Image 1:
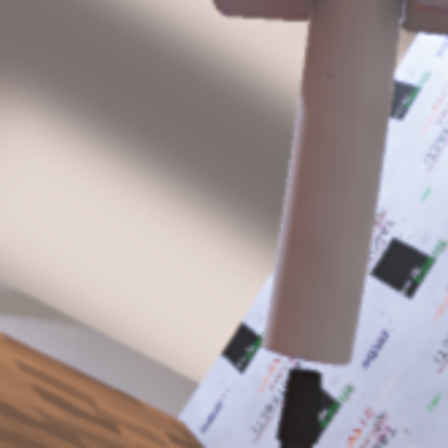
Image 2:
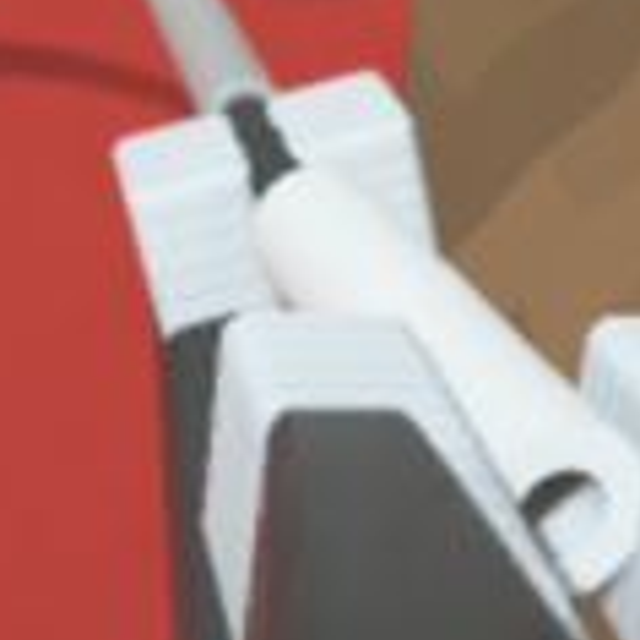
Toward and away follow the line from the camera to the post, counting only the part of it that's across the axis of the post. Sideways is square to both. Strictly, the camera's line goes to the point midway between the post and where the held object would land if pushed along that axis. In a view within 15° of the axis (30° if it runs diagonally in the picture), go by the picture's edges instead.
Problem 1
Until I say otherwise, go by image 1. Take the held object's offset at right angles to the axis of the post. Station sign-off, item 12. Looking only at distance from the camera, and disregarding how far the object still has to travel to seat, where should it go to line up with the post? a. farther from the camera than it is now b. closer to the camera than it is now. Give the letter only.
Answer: b

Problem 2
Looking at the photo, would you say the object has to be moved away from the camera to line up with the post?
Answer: No

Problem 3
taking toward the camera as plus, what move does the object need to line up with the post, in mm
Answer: +1.4 mm

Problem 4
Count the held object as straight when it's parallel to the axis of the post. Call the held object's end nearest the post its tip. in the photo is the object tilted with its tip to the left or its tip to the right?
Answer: left

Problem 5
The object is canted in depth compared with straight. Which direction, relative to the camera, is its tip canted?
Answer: Toward the camera
